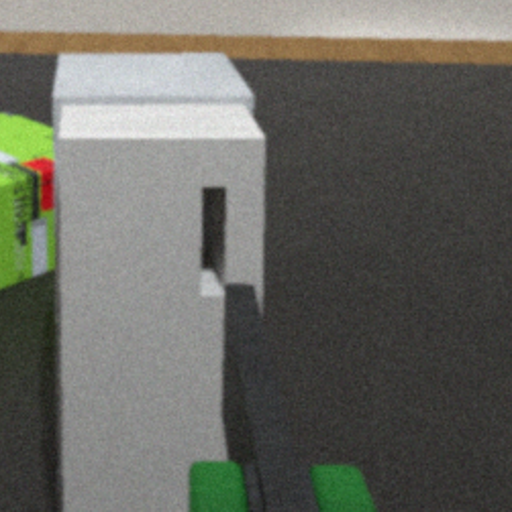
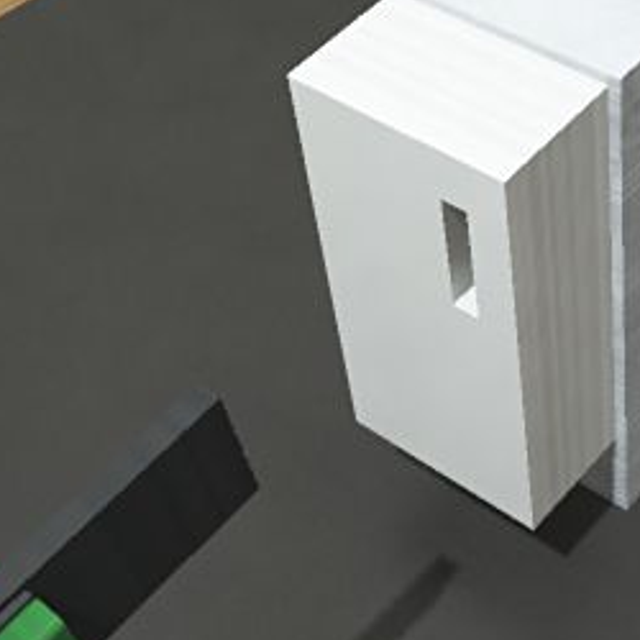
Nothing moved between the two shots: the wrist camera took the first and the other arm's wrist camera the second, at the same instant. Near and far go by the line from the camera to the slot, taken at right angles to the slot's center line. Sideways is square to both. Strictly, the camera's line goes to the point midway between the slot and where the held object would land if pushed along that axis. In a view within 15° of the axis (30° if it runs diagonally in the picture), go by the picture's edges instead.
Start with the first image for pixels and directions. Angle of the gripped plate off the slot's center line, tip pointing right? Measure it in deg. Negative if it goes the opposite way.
4.2
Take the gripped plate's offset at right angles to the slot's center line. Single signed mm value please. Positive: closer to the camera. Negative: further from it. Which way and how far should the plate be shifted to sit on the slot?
-3
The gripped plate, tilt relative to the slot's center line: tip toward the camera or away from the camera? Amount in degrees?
Toward, 4.4°
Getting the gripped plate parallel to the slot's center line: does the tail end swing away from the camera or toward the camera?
Toward
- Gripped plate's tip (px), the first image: [237, 349]
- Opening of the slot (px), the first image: [213, 241]
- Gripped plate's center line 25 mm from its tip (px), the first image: [265, 501]
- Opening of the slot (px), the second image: [459, 260]
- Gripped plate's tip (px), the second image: [231, 435]
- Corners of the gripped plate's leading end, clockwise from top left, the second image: [199, 380], [221, 396], [260, 487], [240, 472]
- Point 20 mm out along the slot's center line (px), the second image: [359, 355]
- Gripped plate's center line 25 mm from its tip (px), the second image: [74, 586]
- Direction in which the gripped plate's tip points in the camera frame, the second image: [0.66, -0.64, 0.40]
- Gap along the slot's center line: 40 mm
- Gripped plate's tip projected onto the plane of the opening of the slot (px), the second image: [443, 238]
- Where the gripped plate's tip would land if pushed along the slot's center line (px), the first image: [199, 226]
